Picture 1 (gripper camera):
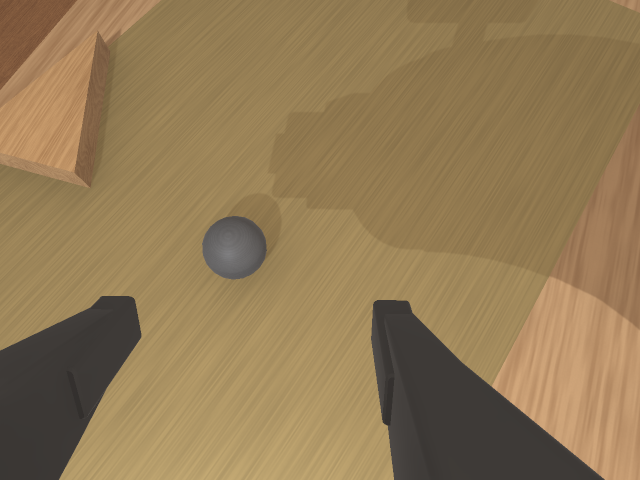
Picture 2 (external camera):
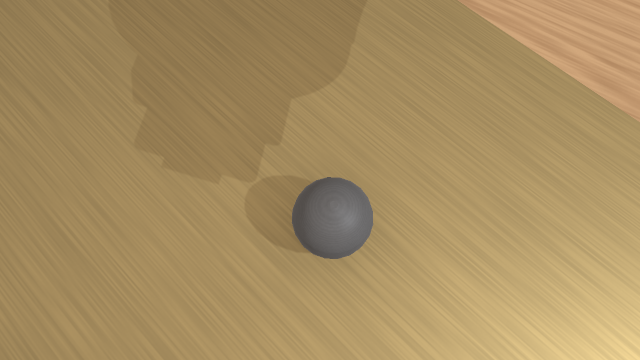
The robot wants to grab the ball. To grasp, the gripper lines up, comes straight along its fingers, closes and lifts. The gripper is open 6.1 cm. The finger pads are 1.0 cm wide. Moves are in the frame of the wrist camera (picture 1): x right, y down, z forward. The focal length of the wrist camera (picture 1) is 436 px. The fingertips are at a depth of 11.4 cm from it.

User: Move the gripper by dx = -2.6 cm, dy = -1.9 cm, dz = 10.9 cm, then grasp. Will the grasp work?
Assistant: Yes.

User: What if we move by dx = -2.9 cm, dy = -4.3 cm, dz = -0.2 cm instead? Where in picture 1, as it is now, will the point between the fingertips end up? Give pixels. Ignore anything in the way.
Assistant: (139, 153)
